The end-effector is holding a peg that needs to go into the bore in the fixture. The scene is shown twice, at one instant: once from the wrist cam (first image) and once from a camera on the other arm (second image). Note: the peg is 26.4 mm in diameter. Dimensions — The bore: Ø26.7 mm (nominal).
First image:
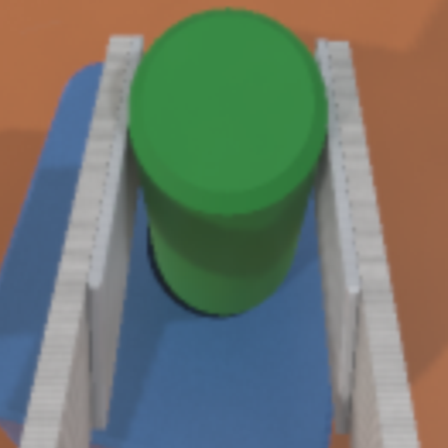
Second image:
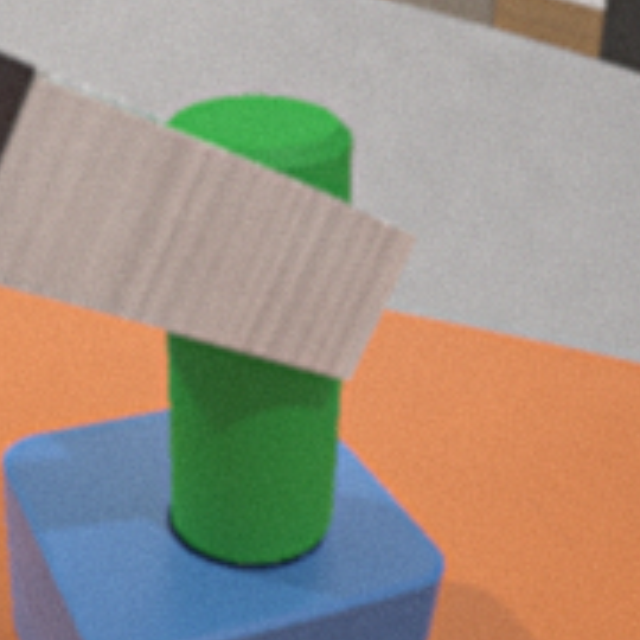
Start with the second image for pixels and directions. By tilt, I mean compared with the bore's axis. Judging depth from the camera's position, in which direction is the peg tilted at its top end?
Toward the camera's position
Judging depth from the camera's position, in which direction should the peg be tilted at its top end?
Away from the camera's position
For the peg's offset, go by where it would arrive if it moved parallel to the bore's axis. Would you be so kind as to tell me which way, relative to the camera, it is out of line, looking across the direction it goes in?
Toward the camera
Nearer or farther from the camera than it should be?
nearer
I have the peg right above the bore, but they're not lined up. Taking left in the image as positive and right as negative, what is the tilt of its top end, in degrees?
3°
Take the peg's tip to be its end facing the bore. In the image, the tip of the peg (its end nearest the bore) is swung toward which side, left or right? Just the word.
right
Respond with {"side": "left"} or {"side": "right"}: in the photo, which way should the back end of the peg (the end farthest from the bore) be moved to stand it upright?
{"side": "right"}
